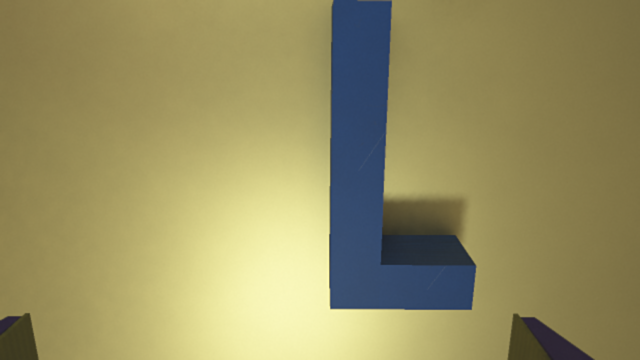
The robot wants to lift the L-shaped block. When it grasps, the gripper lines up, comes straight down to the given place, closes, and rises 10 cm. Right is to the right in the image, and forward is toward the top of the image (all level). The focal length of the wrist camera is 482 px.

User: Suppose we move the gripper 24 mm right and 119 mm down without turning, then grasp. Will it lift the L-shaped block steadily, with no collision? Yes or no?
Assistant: Yes
